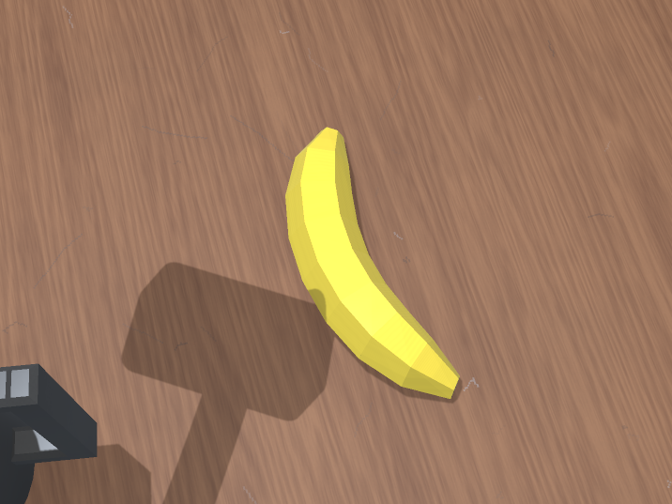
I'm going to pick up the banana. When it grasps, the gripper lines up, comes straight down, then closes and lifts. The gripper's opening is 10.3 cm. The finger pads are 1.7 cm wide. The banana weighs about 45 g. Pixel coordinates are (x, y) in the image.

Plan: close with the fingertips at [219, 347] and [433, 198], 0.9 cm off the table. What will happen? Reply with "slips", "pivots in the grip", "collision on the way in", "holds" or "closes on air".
holds
